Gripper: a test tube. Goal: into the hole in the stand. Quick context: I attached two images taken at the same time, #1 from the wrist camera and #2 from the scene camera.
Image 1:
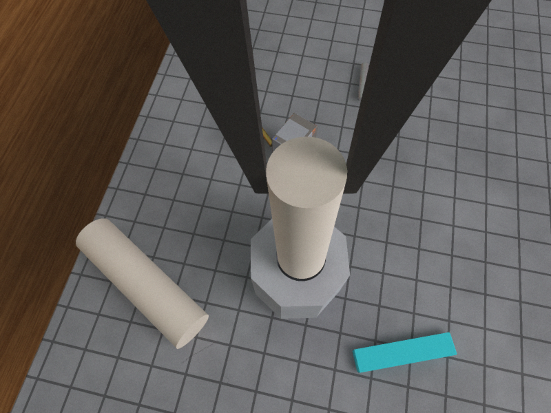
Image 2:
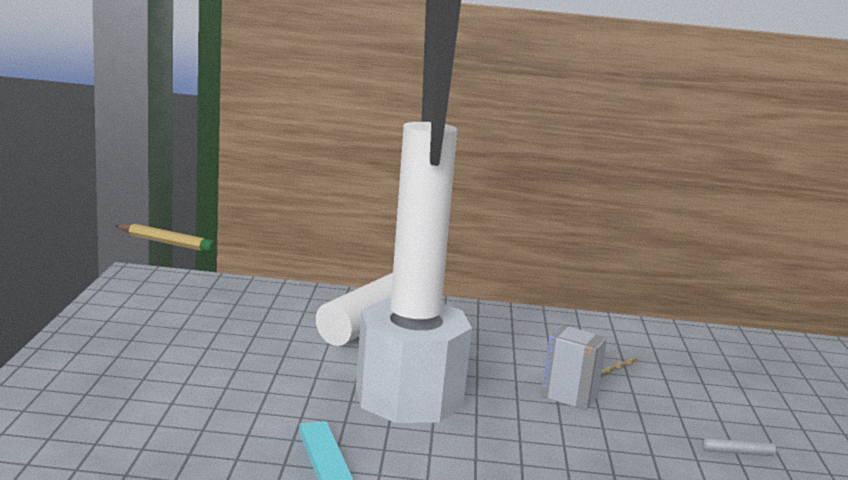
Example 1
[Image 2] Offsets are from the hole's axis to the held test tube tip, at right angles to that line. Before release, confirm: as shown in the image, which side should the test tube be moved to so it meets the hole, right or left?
Right
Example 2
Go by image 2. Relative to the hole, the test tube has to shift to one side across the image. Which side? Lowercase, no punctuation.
right
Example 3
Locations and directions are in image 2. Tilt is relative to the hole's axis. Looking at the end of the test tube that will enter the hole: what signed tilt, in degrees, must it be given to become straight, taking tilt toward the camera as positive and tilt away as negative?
-2°
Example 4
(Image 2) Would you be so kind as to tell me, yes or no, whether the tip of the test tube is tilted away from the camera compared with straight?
No
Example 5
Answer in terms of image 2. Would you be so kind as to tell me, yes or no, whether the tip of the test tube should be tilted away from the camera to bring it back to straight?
Yes
